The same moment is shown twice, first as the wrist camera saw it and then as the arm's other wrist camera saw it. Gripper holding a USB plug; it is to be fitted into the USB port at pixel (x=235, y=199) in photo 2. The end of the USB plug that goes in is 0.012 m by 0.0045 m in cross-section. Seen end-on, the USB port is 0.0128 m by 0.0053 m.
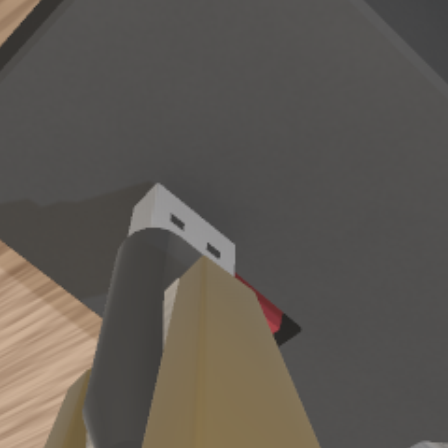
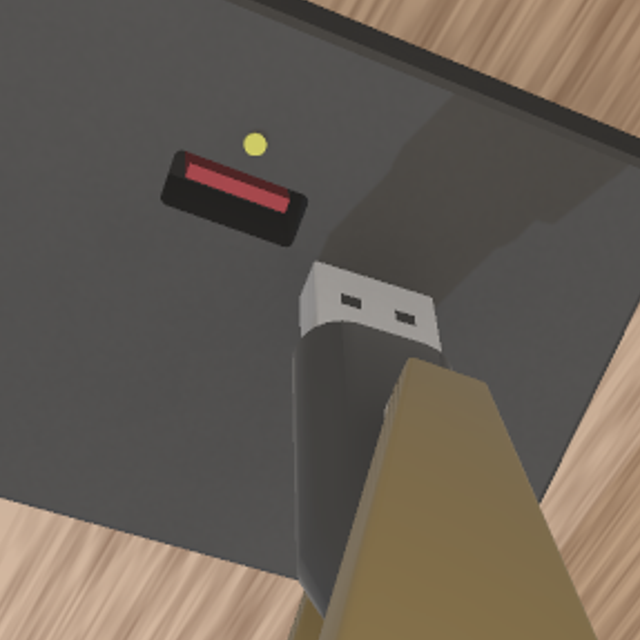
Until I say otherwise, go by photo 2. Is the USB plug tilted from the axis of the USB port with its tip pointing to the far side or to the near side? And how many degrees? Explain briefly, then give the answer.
Tip at [366, 297]
20 mm back along its center line: [378, 420]
If it were straight, that would be at [394, 376]
The difference has a component of 40.8 px to the far side
At about 10.98 px/mm, that's 40.8 / 10.98 = 3.7 mm
Its back end leans asin(3.7 / 20) = 11° that way, so its tip points to the near side
=> near side, 11°
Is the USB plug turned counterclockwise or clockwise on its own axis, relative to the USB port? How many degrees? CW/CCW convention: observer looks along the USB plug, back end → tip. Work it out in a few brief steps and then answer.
Across its tip, its midline runs from [306, 279] to [424, 315]
Matched to the USB port, that would run from [307, 277] to [423, 317]
So it's rolled about 2° counterclockwise
=> counterclockwise, 2°
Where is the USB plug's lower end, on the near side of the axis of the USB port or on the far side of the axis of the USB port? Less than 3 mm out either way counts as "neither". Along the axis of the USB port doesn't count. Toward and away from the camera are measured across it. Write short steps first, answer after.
Photo 2: tip at [366, 297], USB port at [235, 199]
Photo 1: tip at [185, 226], USB port at [252, 309]
Let g be the gap along the axis, d the offset away from photo 2's camera, and s the offset to the right in photo 2
s ≈ 9.6 mm
In photo 2 it looks 10.2 mm out along the axis: 0.26 g + 0.96 d - 0.14 s = 10.2
In photo 1 it looks -7.6 mm out along the axis: 0.66 g - 0.75 d = -7.6
Solving: g = 1.6 mm, d = 11.6 mm
=> far side
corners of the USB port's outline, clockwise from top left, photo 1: [199, 289], [229, 267], [304, 329], [274, 349]
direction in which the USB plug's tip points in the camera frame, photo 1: [0.07, -0.57, 0.82]
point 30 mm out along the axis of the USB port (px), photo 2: [248, 308]
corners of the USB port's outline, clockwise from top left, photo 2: [176, 147], [310, 197], [290, 249], [158, 202]
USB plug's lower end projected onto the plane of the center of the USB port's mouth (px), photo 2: [364, 292]
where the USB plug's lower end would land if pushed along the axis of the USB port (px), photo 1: [187, 218]
